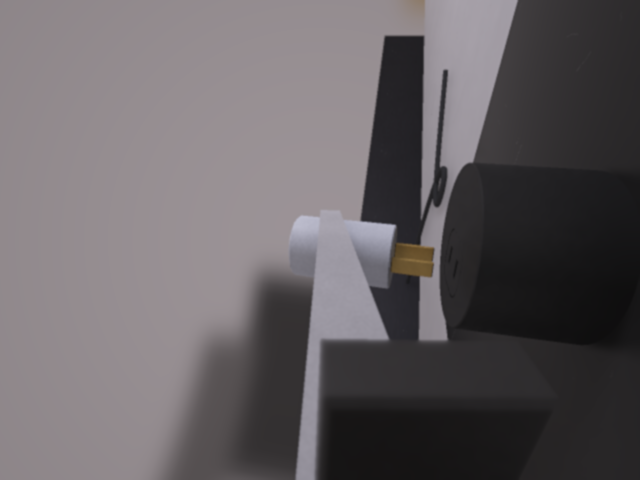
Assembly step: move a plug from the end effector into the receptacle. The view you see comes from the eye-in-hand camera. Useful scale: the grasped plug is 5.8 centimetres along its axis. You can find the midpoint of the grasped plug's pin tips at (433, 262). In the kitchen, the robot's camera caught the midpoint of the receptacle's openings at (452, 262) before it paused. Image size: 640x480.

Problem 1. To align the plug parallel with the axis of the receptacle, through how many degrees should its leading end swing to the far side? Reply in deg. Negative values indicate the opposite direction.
7

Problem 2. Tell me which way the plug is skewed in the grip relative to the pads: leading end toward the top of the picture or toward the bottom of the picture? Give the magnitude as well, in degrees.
3° up

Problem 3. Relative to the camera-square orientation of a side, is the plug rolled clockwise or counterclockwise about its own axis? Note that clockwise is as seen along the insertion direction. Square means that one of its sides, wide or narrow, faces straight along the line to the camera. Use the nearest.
clockwise

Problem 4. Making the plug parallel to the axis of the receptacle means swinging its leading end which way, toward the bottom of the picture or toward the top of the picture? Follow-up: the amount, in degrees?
1° up

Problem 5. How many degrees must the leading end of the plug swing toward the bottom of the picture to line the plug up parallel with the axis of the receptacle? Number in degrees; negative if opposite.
-1

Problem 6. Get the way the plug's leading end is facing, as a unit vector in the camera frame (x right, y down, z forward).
[0.96, 0.11, -0.27]

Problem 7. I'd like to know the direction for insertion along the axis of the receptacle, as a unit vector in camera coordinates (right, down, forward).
[0.98, 0.10, -0.15]

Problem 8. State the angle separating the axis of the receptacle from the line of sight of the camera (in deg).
78

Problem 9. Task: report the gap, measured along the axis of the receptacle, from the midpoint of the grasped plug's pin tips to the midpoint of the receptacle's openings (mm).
7.8

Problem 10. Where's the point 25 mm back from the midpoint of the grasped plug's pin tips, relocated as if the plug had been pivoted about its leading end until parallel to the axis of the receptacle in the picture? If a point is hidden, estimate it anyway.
(371, 255)

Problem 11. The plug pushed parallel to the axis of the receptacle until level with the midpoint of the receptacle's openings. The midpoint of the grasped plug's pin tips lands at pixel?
(453, 264)
